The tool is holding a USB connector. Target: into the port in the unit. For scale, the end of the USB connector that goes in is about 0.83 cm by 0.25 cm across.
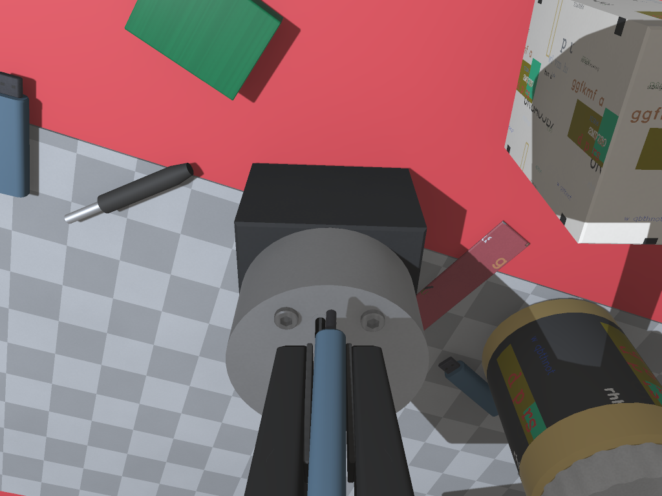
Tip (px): [331, 319]
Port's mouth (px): [320, 329]
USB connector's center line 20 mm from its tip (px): [329, 391]
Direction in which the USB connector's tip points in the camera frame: [0.02, -0.68, 0.73]
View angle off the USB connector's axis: 51 degrees
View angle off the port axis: 41 degrees

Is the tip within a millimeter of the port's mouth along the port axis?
No
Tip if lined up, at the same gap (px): [319, 355]
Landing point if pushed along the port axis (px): [331, 294]

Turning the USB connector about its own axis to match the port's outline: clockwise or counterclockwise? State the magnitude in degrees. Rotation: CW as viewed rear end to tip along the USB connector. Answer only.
2 degrees clockwise

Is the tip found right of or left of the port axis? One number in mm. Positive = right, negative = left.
3

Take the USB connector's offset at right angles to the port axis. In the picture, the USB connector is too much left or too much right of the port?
Too much right

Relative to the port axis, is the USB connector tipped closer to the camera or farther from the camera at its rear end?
Farther

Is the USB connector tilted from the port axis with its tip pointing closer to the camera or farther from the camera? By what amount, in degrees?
11 degrees closer

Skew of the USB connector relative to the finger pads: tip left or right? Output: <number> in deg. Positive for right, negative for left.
1

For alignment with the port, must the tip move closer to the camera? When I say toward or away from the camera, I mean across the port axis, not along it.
No

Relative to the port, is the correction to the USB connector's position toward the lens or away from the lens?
Away from the lens
